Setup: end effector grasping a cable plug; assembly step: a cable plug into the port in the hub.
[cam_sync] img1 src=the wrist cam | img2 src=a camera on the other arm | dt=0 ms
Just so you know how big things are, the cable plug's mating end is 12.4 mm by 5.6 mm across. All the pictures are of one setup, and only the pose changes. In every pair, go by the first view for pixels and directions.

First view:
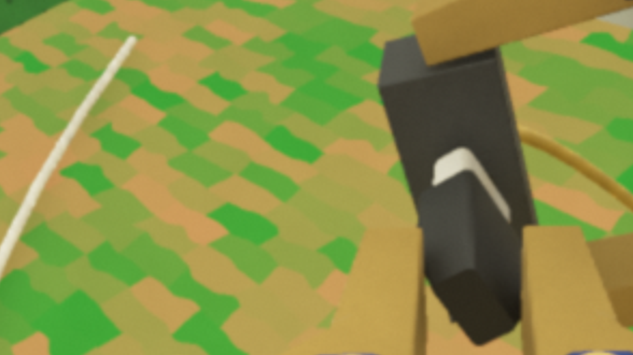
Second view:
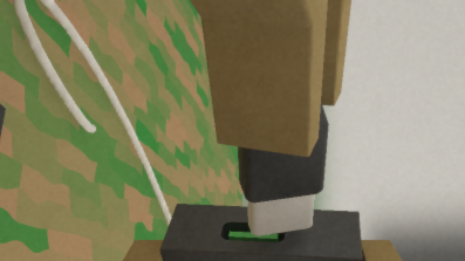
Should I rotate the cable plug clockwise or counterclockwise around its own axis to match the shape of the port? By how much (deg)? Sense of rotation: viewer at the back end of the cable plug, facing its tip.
18° clockwise
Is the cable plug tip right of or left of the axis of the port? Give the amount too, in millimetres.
1.2 mm left
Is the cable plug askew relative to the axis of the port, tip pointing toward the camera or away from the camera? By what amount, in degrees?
0°
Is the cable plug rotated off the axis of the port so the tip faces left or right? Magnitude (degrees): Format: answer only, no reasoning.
0°
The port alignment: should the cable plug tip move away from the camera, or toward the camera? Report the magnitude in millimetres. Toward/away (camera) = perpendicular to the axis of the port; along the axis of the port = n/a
5.3 mm away
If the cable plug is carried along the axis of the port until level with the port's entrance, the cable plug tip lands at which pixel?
[472, 181]
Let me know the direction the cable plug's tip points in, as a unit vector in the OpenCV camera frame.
[0.00, -0.62, 0.78]

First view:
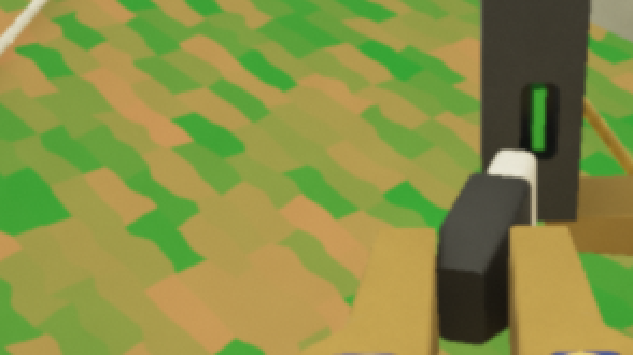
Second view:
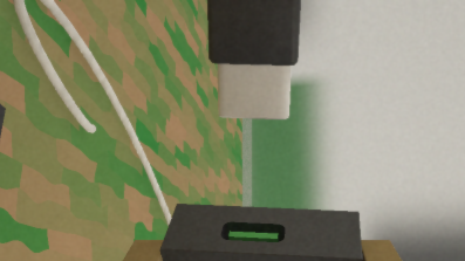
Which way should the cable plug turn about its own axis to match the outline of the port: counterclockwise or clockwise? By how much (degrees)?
1° clockwise
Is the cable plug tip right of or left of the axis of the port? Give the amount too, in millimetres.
4.4 mm left
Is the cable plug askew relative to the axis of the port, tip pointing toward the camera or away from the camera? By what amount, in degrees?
3° away
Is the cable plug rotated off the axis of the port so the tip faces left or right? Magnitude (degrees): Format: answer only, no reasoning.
15° right
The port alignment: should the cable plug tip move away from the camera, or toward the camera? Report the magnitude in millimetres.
0.8 mm away
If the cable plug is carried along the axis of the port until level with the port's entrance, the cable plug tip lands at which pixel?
[510, 121]
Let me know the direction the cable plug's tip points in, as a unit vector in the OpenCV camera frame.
[0.27, -0.60, 0.76]

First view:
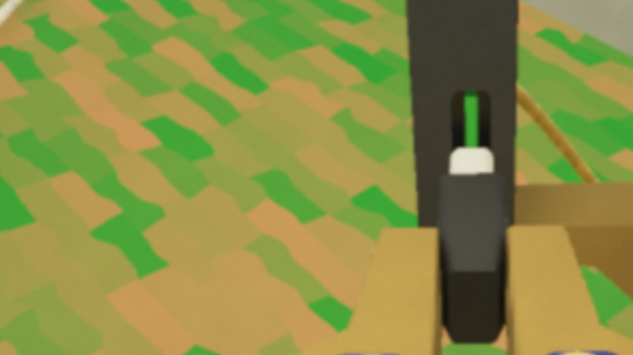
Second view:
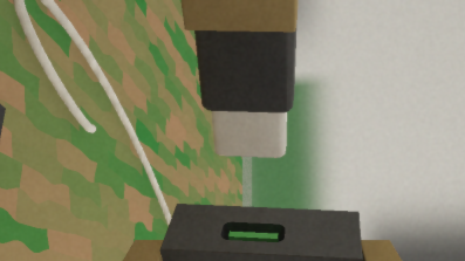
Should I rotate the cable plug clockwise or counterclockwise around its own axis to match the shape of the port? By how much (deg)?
0°
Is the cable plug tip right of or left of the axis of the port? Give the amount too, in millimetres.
0.0 mm
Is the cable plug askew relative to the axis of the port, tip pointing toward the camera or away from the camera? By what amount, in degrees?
0°
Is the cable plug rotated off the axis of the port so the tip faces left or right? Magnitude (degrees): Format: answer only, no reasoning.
0°
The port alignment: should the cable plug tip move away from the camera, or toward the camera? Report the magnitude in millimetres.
0.0 mm
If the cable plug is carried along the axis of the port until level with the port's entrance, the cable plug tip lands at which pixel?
[471, 130]
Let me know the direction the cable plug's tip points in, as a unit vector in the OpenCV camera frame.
[0.00, -0.62, 0.78]
